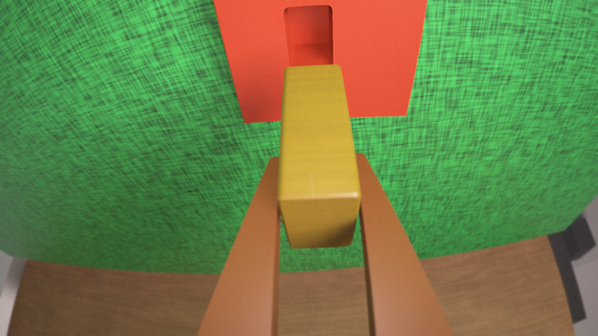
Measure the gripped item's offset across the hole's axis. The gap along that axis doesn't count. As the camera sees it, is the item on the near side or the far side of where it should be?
the far side

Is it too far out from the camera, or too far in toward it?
Too far out from the camera, 7.7 mm.

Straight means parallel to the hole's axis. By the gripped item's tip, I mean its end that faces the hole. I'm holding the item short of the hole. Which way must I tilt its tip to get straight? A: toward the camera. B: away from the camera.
B
